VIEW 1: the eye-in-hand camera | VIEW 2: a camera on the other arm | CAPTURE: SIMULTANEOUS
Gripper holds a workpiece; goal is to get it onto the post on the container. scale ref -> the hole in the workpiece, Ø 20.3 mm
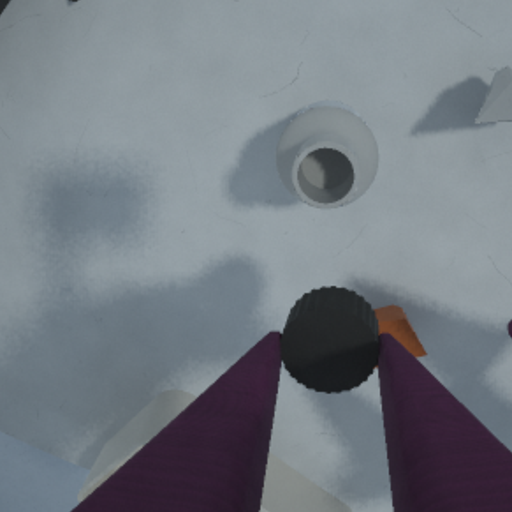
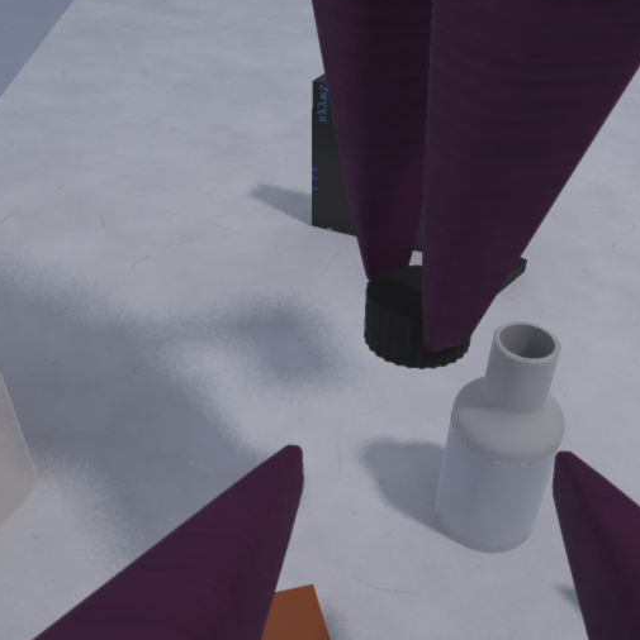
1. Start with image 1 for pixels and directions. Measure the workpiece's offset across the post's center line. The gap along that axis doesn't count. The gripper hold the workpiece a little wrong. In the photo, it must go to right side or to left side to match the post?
Left side
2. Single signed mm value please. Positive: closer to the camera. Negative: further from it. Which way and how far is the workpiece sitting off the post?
-40.0
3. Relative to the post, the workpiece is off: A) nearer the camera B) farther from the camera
B
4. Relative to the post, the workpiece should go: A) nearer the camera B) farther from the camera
A
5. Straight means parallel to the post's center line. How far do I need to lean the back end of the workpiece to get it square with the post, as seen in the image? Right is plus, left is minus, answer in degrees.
4°
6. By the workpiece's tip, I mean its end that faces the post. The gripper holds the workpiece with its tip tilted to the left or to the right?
The tip is tilted to the right.
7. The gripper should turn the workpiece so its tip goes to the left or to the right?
So the tip goes to the left.
